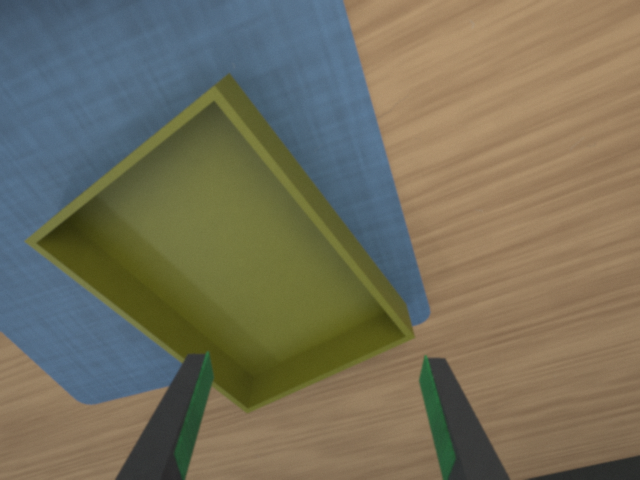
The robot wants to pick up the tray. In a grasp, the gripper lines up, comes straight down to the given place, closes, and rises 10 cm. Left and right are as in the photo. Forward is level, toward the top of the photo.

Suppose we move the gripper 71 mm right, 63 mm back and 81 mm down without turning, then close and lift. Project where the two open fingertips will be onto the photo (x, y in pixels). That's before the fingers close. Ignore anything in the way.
(376, 329) and (496, 331)

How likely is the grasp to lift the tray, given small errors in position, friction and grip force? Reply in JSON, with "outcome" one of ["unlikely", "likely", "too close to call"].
{"outcome": "too close to call"}
